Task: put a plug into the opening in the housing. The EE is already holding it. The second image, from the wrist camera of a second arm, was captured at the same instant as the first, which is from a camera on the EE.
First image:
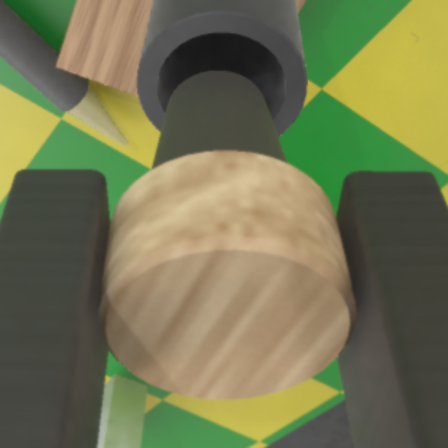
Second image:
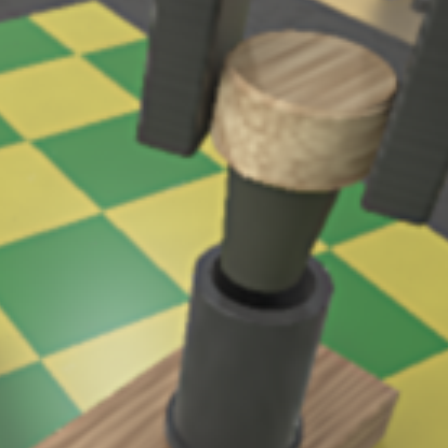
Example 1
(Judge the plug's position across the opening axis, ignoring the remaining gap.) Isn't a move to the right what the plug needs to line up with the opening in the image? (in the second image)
Yes
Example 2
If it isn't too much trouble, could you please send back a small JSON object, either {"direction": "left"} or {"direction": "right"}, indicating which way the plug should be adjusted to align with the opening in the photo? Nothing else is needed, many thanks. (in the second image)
{"direction": "right"}
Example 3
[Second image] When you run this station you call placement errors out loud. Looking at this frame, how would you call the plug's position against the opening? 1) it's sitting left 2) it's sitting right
1
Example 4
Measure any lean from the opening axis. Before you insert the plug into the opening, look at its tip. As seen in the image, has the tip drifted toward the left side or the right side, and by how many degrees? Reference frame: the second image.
The left side, 3.0 degrees
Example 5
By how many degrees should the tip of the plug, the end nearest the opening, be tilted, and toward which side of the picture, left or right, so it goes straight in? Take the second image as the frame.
3.0° to the right
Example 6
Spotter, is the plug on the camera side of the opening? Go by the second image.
Yes
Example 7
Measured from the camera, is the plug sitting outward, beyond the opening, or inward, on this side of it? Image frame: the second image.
Inward
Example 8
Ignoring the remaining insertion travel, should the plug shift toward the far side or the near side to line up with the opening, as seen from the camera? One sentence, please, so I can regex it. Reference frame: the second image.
It should shift toward the far side.
